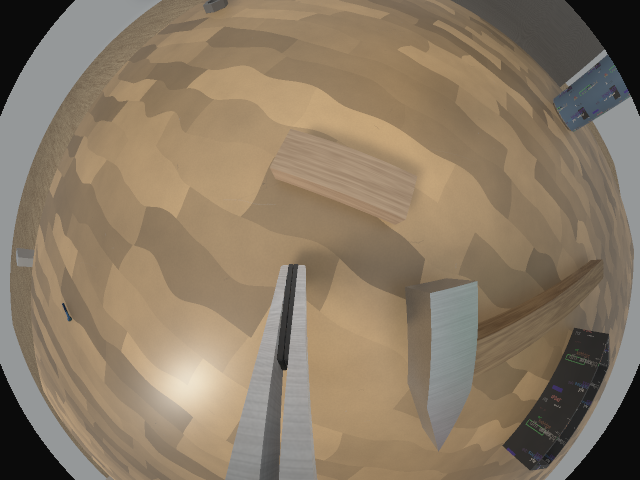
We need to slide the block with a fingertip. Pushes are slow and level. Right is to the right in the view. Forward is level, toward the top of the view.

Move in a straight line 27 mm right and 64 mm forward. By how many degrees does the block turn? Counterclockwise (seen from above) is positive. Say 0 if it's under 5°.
-34

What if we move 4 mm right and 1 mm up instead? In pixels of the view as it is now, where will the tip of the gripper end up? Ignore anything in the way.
(304, 272)
